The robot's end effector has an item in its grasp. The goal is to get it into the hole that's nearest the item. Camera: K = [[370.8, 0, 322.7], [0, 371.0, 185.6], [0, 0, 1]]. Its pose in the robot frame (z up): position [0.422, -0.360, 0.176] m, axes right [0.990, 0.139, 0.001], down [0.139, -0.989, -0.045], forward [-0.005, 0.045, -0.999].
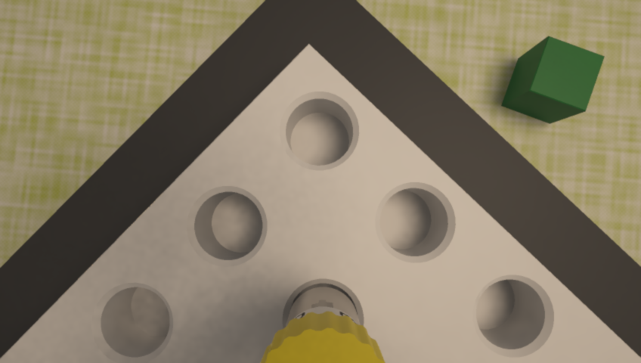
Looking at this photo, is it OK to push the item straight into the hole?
Yes. It's lined up and straight, so slide it straight in.
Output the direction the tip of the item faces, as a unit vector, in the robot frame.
[0.00, 0.00, -1.00]
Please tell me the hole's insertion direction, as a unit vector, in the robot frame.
[0.00, 0.00, -1.00]
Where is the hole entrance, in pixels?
(323, 319)
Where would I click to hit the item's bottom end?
(323, 321)
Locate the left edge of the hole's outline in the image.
(288, 320)
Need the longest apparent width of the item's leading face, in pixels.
63 px
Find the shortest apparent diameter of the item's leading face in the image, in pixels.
62 px
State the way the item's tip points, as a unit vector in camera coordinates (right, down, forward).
[0.00, 0.04, 1.00]
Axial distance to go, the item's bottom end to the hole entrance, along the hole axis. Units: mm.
1.4 mm
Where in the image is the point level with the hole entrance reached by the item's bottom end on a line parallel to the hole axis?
(323, 319)
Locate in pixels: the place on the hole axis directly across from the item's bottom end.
(323, 321)
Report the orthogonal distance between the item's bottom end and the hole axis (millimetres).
0.0 mm
